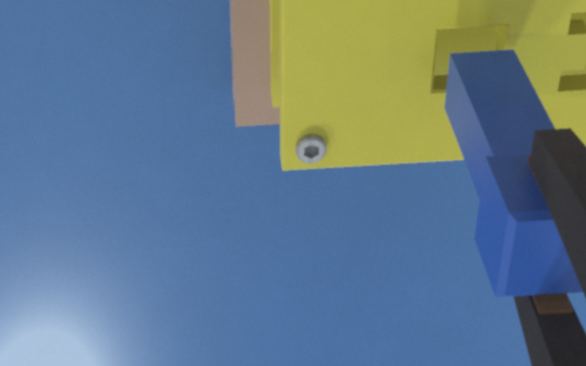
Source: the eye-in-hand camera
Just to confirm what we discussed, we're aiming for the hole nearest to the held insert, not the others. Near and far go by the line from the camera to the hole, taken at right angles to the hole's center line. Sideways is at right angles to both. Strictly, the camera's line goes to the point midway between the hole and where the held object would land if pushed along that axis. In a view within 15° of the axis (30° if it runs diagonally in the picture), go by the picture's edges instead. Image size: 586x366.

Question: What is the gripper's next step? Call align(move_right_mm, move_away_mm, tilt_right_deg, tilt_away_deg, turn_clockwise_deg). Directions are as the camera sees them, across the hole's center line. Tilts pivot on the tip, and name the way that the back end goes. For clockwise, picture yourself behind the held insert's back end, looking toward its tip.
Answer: align(0.1, -0.4, 0, 0, 0)

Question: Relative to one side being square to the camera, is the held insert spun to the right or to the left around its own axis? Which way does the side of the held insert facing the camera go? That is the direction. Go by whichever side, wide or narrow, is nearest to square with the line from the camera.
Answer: right

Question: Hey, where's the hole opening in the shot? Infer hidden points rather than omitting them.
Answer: (470, 59)

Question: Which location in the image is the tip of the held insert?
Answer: (478, 79)

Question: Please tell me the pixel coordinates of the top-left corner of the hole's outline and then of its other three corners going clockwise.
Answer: (439, 30), (508, 26), (500, 87), (433, 91)

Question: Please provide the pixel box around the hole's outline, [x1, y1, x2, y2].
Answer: [433, 26, 508, 91]

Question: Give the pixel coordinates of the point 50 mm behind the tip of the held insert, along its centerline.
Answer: (555, 250)

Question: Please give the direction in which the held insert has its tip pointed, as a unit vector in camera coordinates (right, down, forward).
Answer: [0.00, -0.63, 0.77]

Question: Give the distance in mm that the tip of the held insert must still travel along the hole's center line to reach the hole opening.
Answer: 7 mm

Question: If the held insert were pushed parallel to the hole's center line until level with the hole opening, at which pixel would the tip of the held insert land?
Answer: (470, 61)

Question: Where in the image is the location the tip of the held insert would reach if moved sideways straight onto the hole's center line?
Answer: (478, 77)
